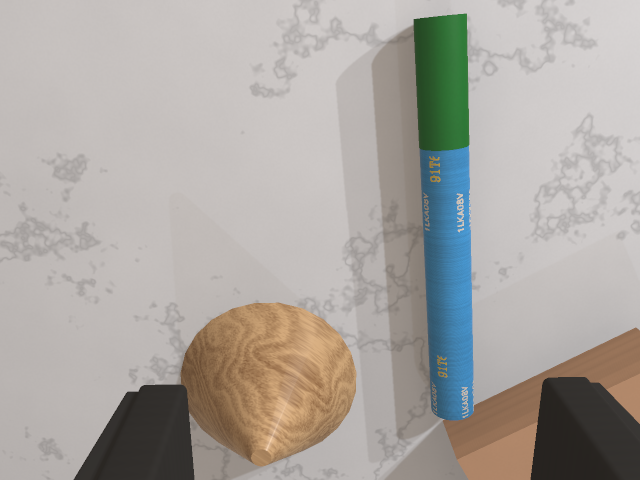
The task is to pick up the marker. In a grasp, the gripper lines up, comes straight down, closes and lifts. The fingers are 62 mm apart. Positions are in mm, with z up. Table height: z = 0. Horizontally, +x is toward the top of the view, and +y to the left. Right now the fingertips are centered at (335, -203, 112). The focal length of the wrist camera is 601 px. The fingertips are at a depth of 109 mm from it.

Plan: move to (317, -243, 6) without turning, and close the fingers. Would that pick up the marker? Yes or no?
Yes

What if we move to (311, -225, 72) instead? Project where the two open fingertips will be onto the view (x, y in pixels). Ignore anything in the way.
(311, 423) and (550, 418)

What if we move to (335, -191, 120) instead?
(109, 475) and (478, 467)
